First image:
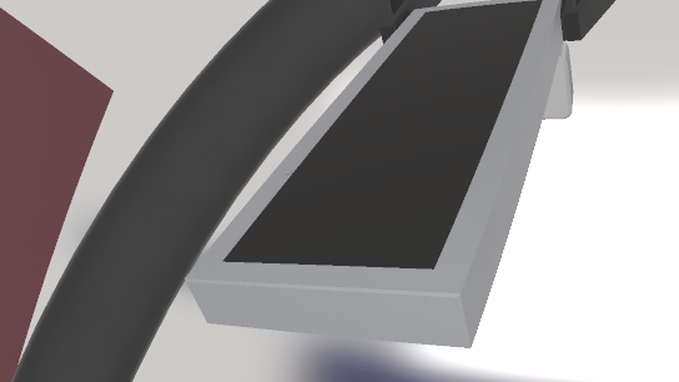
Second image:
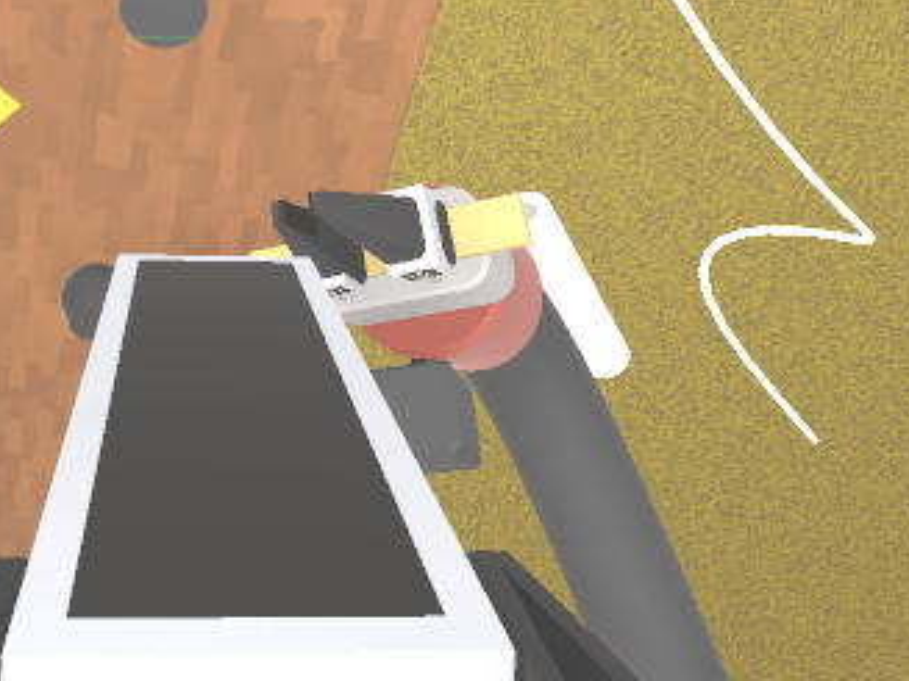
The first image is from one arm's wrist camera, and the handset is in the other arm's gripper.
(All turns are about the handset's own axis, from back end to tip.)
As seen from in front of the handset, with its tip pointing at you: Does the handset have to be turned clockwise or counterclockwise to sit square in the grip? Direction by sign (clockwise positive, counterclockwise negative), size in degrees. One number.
+2.4
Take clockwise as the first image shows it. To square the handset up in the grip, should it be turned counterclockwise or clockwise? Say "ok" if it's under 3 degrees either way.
ok
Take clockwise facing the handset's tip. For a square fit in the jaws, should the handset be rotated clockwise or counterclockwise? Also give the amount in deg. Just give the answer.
2.4 degrees clockwise
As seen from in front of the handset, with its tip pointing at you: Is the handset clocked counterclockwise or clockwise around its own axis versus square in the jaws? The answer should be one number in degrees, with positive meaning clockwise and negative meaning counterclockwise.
-2.4
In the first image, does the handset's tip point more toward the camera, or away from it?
Toward
